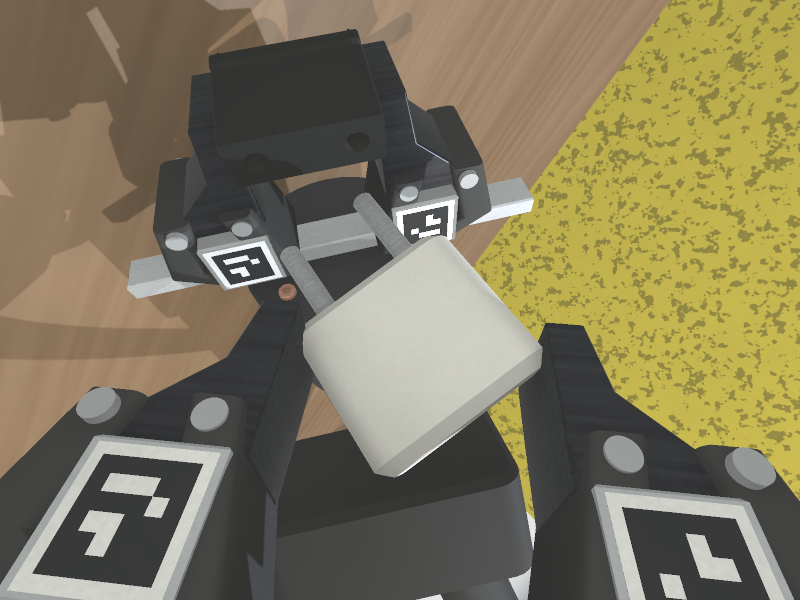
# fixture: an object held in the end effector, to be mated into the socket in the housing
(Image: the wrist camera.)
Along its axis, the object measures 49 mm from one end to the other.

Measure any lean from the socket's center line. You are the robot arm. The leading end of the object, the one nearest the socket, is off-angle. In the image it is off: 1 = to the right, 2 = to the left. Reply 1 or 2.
2

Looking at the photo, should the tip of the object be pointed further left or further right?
It should be pointed further right.

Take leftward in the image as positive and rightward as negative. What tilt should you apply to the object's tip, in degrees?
-20°

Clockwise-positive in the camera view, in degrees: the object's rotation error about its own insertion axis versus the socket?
-11°

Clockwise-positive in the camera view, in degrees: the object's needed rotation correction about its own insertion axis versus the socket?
11°

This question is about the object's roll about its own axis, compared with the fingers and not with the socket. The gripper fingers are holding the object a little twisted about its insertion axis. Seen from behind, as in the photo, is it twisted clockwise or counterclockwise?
Counterclockwise

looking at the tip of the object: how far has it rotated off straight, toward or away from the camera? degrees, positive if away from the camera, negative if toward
+3°

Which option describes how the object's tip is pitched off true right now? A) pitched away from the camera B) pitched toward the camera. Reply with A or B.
A

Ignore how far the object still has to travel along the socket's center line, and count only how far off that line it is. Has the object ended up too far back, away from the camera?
Yes

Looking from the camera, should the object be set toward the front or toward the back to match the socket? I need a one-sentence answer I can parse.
It should be set toward the front.
